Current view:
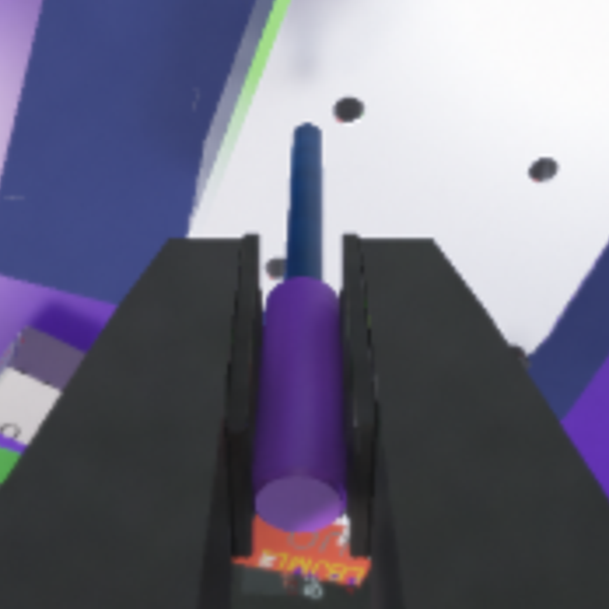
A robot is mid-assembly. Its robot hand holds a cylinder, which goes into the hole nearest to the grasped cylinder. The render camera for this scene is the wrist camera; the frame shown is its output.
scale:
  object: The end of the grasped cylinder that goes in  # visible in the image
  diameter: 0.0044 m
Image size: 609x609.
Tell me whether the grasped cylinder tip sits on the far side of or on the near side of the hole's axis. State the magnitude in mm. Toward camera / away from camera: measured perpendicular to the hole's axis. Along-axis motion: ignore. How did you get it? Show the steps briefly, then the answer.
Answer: Tip at (307, 134), hole at (348, 110)
Gap along the axis ≈ 8.9 mm
Pushed straight in, it lands at (306, 102)
Its miss has a component of 10.8 px to the near side
Scale that way ≈ 5.66 px/mm
Offset = 10.8 / 5.66 = 1.9 mm
Answer: 1.9 mm to the near side

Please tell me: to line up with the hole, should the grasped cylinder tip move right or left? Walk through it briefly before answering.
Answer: Tip at (307, 134), hole at (348, 110)
Gap along the axis ≈ 8.9 mm
Pushed straight in, it lands at (306, 102)
Its miss has a component of 41.4 px left
Scale that way ≈ 6.59 px/mm
Offset = 41.4 / 6.59 = 6.3 mm
Answer: Right
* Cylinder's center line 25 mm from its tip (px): (304, 254)
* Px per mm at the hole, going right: 6.6
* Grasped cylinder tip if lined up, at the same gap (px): (352, 143)
